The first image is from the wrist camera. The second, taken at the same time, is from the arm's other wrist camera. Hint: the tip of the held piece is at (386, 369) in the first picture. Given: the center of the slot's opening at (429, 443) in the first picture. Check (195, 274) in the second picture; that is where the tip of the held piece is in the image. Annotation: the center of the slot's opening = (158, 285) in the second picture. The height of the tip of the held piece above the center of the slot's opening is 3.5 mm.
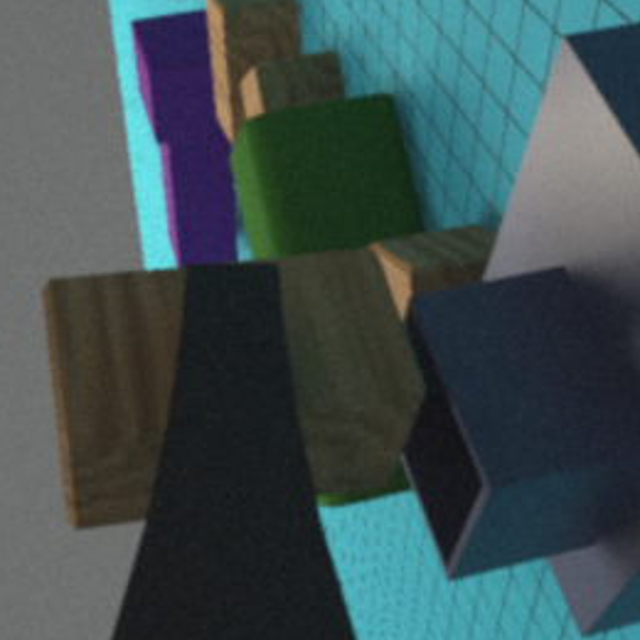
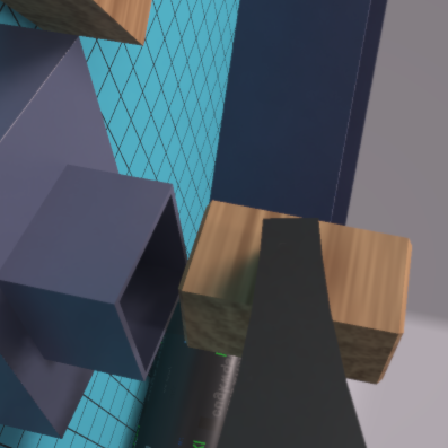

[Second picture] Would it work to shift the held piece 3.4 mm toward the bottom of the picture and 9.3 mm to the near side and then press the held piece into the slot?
No. Swing the held piece's tail end 5.5 degrees to the near side, pivoting on its tip. Then make that move, and push it straight in.
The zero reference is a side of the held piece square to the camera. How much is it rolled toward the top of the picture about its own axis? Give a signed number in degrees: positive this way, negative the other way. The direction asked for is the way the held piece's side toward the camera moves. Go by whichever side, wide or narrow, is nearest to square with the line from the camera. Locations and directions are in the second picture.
32.3
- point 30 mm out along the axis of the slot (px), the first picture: (186, 498)
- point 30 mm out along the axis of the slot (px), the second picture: (322, 319)
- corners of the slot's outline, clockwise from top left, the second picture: (171, 193), (187, 272), (145, 372), (119, 301)
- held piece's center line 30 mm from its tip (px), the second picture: (348, 304)
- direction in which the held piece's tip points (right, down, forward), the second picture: [-0.98, -0.19, 0.03]
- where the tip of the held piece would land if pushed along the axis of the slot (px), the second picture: (177, 270)
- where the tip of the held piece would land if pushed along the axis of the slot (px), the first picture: (414, 363)
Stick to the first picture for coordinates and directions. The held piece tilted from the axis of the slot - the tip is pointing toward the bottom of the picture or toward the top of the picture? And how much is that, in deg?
down, 5.0 degrees
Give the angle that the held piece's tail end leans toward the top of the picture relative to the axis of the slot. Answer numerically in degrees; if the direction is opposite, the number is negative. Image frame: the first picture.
5.0
